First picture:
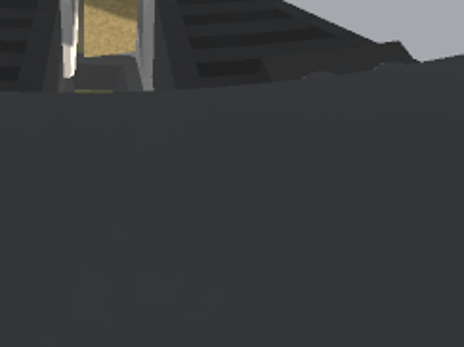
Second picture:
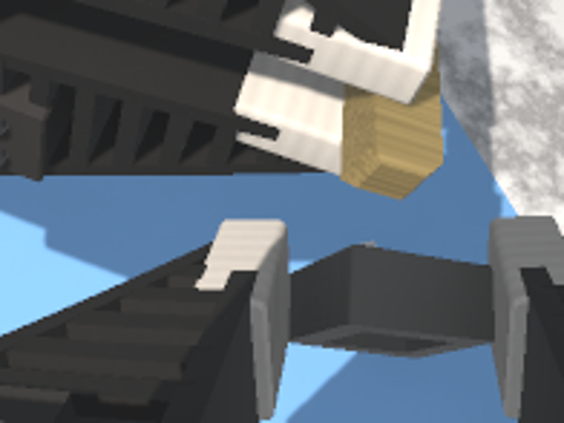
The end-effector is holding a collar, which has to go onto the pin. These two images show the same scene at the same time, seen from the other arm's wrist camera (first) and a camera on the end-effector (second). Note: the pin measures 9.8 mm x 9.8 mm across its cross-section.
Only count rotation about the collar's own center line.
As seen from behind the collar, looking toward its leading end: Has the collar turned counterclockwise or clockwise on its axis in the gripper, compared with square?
Clockwise
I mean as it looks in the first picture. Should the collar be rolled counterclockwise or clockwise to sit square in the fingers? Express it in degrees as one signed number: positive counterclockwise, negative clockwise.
-28.0
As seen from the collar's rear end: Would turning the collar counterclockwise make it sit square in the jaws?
Yes
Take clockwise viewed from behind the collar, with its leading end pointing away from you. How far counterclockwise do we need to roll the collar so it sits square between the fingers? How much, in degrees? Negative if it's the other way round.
28.0
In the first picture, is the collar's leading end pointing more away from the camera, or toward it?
Toward
